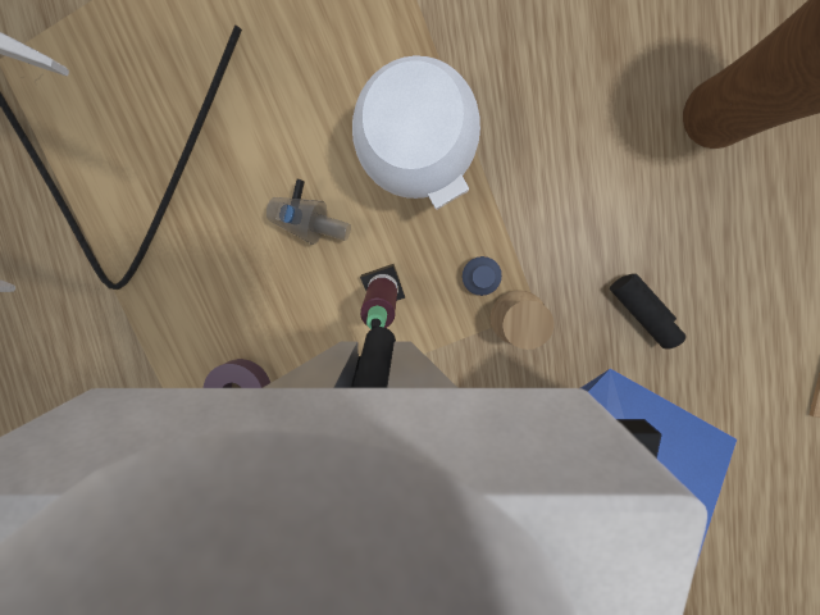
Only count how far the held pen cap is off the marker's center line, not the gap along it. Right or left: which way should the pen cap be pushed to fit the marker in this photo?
It should be pushed to the left.
